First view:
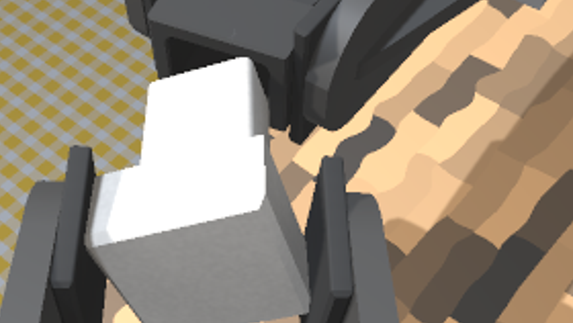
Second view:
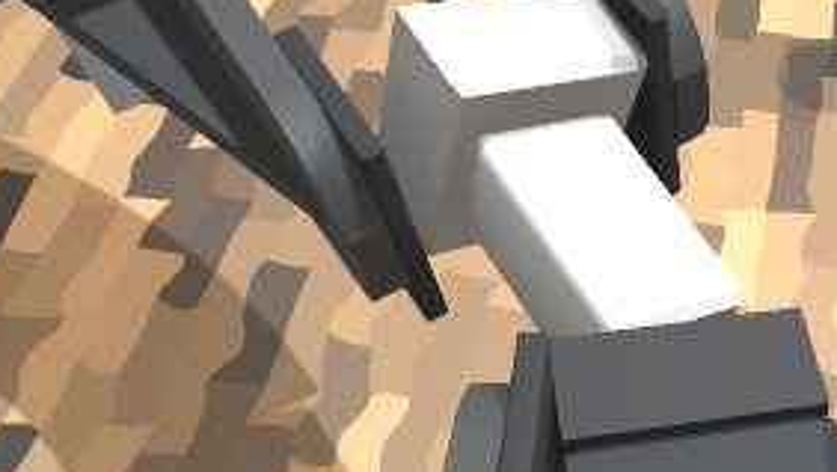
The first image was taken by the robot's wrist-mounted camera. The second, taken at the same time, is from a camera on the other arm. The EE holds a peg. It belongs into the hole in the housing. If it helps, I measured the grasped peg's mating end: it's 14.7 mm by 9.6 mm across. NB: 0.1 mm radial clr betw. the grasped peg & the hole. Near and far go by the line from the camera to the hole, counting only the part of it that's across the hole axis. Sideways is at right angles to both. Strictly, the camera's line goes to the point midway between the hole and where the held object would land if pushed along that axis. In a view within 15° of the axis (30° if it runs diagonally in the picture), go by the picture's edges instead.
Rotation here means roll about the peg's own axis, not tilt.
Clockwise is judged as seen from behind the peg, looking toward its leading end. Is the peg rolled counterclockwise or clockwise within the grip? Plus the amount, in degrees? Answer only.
counterclockwise, 21°
